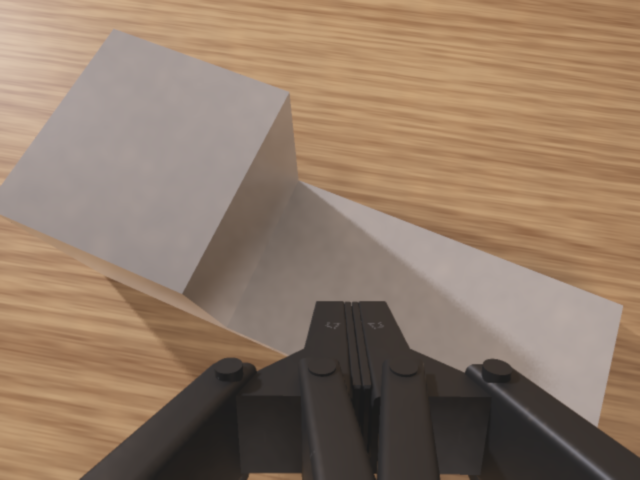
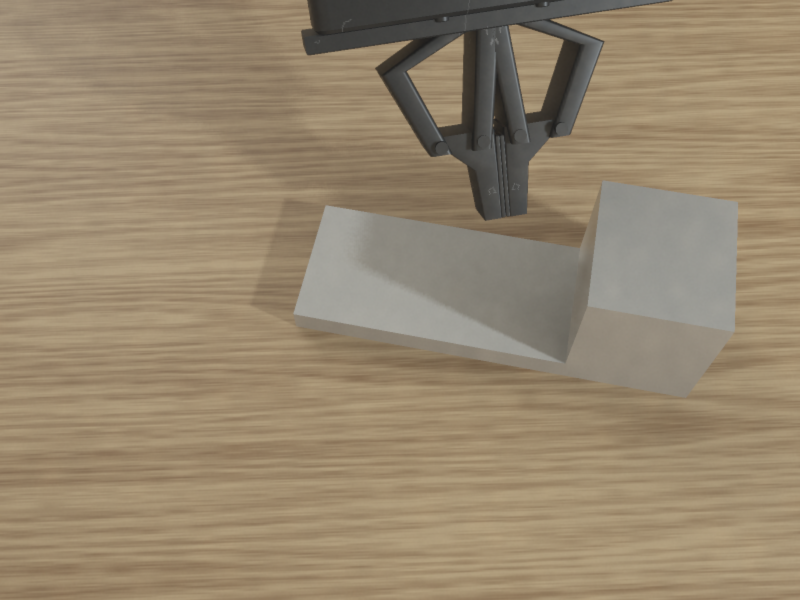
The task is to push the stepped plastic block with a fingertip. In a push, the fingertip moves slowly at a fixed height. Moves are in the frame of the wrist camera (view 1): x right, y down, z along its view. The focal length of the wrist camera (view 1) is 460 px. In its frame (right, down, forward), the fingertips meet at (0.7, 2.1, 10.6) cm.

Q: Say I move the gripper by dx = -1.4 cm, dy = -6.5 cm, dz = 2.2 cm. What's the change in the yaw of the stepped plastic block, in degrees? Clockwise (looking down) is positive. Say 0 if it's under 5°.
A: 0

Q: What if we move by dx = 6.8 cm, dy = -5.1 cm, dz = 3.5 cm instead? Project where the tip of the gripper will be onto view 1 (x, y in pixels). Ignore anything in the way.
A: (564, 141)

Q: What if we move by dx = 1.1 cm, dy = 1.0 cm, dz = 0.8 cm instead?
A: (392, 365)
